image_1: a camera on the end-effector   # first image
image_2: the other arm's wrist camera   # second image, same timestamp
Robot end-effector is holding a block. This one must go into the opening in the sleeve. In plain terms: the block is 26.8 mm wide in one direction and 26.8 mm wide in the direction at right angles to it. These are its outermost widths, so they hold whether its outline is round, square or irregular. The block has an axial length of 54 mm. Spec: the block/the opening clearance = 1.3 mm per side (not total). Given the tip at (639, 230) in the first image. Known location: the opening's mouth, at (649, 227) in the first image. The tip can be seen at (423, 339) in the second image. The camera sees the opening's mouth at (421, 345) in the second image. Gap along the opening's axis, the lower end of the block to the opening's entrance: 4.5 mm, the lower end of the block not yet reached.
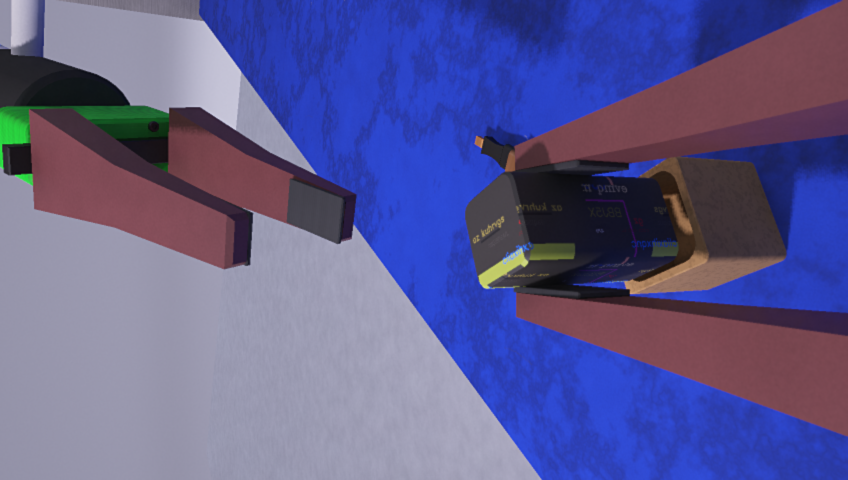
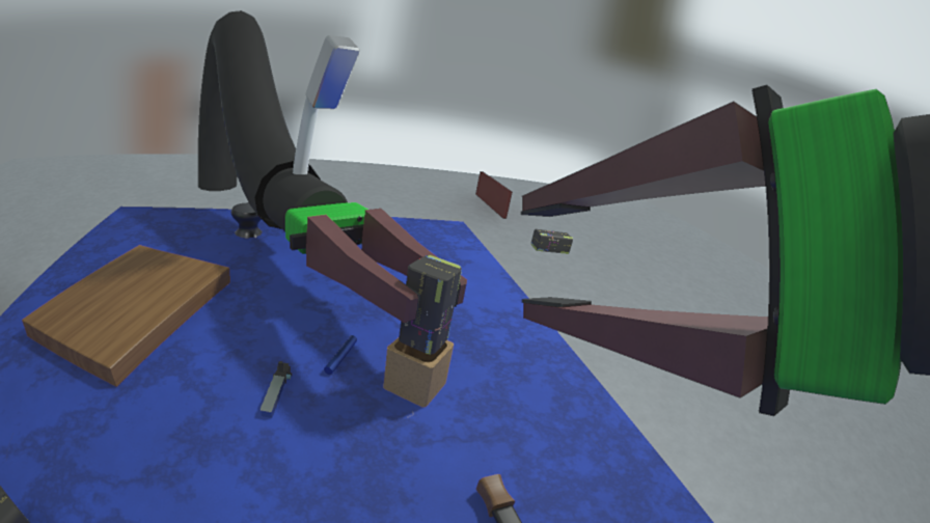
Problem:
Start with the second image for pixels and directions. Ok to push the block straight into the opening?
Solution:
Yes. It's lined up and straight, so slide it straight in.
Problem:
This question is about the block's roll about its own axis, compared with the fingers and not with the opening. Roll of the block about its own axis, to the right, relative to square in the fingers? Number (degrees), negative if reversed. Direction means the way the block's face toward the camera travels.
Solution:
+21
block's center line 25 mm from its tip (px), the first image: (575, 231)
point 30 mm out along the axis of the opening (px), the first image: (575, 227)
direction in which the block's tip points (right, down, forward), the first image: [0.89, -0.01, 0.45]
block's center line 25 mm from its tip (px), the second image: (428, 307)
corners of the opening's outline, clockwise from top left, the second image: (390, 347), (413, 328), (450, 343), (430, 364)
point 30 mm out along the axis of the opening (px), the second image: (427, 307)
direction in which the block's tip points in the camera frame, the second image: [-0.18, 0.90, 0.39]
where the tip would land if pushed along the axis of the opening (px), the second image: (422, 345)
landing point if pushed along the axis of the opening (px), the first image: (649, 230)
